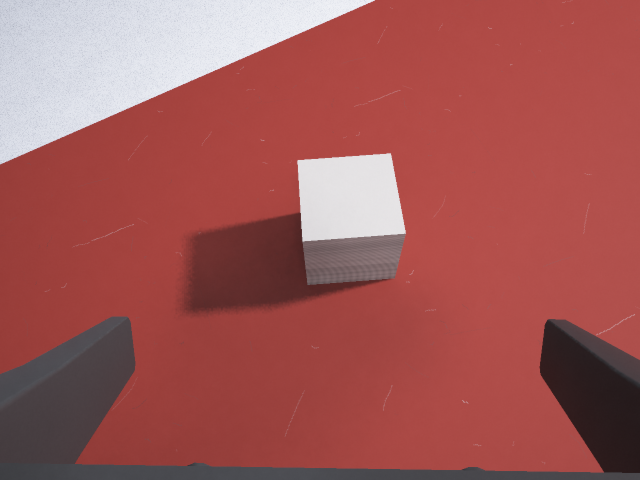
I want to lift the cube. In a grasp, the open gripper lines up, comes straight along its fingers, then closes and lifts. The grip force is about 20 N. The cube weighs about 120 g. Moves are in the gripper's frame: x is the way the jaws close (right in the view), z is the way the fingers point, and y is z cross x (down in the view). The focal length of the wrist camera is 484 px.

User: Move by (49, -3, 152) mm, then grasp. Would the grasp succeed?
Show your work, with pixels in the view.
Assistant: Open fingertips: (324, 215) and (519, 215)
Their height above the table: 30 mm
Way in: a finger hits the cube at (315, 240).
Answer: No.
